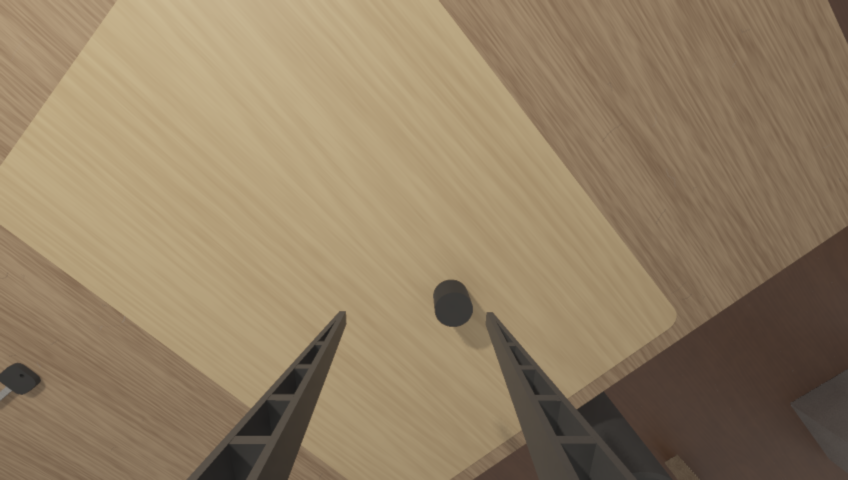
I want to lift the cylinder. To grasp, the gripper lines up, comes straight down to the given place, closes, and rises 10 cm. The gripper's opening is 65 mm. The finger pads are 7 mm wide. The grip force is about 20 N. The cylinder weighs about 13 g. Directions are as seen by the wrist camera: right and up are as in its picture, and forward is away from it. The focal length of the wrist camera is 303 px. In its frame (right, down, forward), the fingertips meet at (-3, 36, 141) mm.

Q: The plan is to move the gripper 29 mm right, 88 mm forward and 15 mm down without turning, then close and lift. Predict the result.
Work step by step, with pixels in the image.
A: Open fingertips: (414, 307) and (500, 308)
Their height above the table: 17 mm
Way in: clear.
The fingers overlap it by 7 mm from their tips.
Width at the pads: 27 mm
Once gripped, the pads press on it head-on.
Weight: about 13 g
Center of mass: (452, 302), 2 mm horizontally from the middle of where it's gripped
The pads can hold that.
Answer: It's held firmly, and lifts cleanly.

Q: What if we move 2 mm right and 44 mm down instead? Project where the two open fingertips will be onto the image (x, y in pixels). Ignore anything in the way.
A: (350, 411) and (489, 411)

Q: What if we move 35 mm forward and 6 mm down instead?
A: (362, 311) and (474, 312)

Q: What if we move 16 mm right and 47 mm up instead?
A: (381, 215) and (520, 217)

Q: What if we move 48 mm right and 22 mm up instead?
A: (451, 269) and (589, 271)
